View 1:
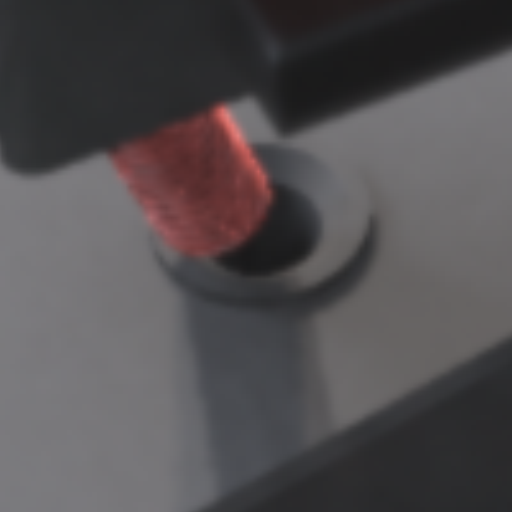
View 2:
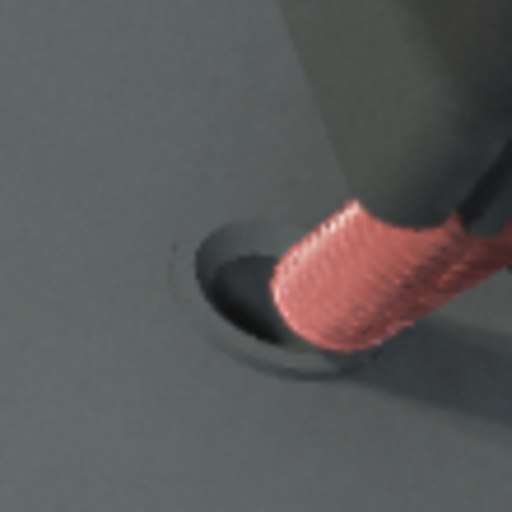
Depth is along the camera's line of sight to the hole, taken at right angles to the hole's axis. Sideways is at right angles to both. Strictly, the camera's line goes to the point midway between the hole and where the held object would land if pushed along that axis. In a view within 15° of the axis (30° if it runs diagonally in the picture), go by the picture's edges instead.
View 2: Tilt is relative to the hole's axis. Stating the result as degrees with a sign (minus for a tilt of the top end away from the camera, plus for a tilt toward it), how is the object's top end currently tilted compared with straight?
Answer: +13°
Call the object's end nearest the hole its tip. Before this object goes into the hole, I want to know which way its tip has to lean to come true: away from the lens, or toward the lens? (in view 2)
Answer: Toward the lens
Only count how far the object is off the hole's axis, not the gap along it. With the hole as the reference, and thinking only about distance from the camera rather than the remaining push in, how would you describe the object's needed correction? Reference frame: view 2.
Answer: Further from the camera
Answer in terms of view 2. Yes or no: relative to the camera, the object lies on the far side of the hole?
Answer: No
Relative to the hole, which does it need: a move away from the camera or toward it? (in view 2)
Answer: away
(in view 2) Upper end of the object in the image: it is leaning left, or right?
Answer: right
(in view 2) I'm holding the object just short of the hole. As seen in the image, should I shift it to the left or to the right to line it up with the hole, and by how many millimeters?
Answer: To the left, 2.9 mm
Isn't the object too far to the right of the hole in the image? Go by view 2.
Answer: Yes
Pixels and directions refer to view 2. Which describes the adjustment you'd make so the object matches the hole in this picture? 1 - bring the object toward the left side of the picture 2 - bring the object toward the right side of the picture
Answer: 1
